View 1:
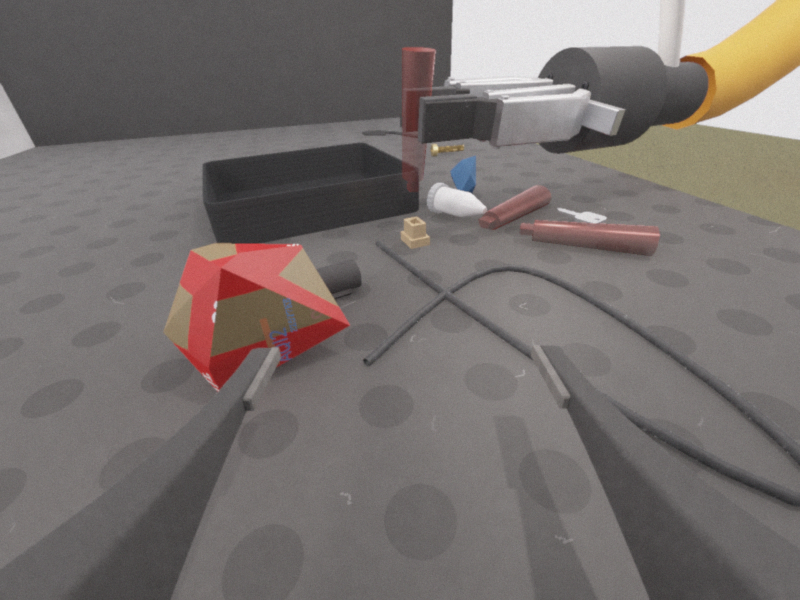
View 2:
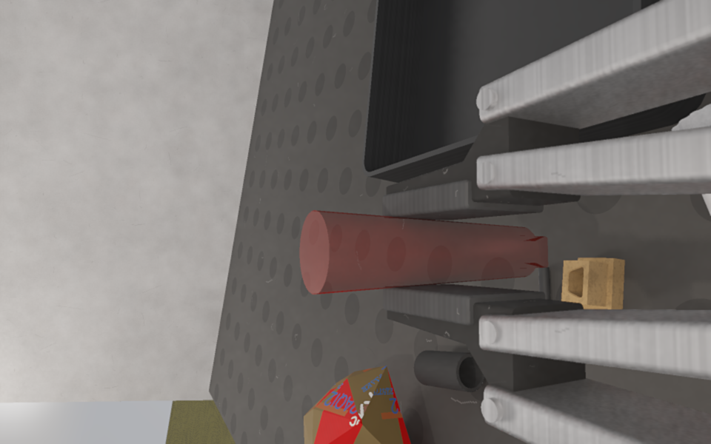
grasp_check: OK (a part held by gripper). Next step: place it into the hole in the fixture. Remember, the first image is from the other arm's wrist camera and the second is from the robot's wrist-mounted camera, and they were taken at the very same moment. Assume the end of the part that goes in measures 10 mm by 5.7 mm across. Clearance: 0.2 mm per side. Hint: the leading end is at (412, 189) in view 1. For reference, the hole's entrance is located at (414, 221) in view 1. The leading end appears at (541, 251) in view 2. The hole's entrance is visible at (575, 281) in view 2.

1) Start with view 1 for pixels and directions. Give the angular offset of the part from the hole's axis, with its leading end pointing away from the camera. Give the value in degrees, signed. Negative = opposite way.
5.8
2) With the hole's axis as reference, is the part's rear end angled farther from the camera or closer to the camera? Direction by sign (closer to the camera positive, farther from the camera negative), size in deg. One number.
5.8
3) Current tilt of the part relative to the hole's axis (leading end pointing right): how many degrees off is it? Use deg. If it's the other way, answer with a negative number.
-3.6
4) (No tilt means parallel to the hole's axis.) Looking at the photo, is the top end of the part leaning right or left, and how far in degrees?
Right, 3.6°
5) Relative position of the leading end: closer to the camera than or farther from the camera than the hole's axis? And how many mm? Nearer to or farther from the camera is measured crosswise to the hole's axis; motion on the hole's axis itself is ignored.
8.3 mm farther
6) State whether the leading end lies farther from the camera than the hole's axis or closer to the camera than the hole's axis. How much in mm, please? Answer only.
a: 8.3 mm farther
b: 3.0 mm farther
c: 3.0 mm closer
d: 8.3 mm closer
a
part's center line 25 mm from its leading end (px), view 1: (414, 152)
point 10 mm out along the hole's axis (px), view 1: (414, 207)
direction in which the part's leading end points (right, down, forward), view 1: [-0.02, 0.77, 0.63]
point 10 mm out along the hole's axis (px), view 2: (554, 279)
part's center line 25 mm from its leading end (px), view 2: (482, 252)
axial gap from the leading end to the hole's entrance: 19.5 mm
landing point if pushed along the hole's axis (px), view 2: (581, 258)
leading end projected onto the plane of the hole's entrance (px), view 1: (412, 217)
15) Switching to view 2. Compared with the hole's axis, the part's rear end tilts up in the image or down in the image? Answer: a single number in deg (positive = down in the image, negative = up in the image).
6.7
